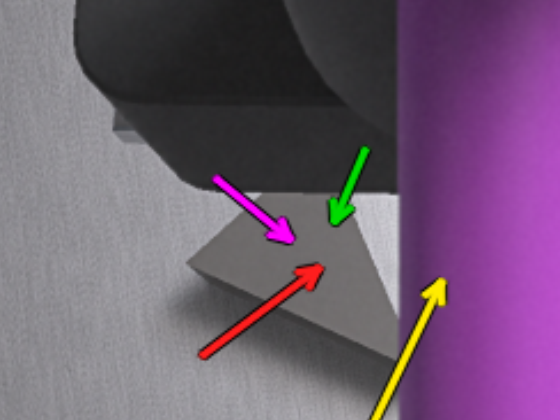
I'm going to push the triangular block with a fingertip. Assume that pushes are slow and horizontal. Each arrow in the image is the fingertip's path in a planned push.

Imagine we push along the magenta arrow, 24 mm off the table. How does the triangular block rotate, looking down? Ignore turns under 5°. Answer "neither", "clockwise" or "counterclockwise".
neither
